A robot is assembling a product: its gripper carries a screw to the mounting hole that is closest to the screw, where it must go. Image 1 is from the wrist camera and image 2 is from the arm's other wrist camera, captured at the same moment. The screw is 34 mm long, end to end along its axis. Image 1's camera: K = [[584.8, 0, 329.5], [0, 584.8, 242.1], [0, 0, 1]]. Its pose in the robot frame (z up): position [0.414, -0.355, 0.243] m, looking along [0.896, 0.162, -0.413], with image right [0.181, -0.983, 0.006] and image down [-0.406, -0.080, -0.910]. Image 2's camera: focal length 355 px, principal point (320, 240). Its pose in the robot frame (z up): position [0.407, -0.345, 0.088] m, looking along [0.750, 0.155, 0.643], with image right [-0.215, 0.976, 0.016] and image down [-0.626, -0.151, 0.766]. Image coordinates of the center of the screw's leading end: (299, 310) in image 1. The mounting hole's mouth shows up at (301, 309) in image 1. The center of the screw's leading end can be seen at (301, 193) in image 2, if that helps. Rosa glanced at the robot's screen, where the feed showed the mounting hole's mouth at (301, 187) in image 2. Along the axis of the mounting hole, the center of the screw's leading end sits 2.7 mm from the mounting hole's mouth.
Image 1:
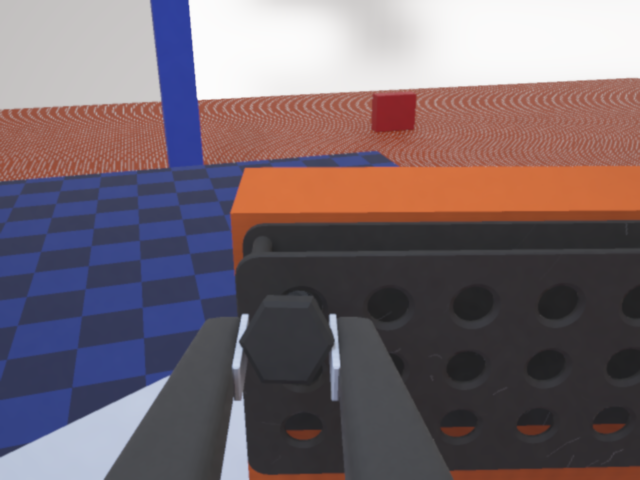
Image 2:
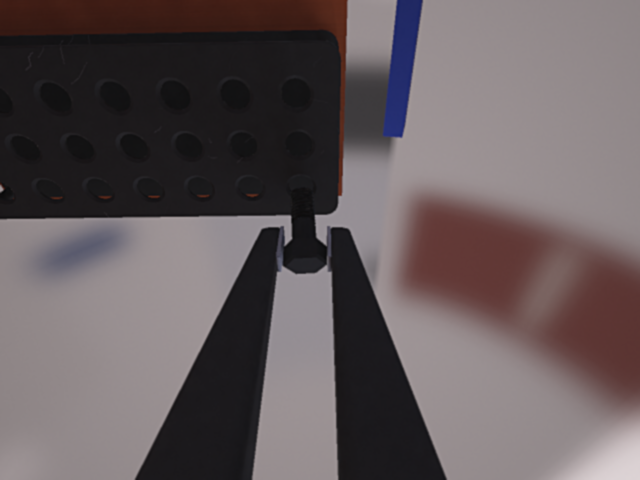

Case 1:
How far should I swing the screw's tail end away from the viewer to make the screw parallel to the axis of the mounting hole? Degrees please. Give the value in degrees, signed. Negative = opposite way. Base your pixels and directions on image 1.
20
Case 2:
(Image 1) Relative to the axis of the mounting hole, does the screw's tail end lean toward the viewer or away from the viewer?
Toward
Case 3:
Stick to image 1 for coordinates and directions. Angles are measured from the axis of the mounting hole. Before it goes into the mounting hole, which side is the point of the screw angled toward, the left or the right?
It's angled toward the right.
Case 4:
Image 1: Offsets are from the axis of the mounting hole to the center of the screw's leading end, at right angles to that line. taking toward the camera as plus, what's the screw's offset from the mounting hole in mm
+1 mm
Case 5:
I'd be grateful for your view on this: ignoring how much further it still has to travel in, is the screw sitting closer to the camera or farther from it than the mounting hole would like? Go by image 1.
closer
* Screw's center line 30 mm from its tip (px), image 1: (287, 339)
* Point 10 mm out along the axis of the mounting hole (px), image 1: (301, 331)
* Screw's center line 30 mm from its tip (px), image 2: (305, 257)
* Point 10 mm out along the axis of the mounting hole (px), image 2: (300, 200)
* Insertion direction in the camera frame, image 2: [0.00, -0.64, 0.77]
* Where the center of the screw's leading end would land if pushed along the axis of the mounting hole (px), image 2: (302, 190)
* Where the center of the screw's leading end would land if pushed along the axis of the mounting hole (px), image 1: (300, 304)
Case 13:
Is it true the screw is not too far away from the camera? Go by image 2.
No
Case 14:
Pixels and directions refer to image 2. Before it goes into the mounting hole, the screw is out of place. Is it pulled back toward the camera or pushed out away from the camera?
Pushed out
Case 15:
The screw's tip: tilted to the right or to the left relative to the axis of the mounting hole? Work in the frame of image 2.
Left
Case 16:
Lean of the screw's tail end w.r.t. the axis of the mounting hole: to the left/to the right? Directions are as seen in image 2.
Right
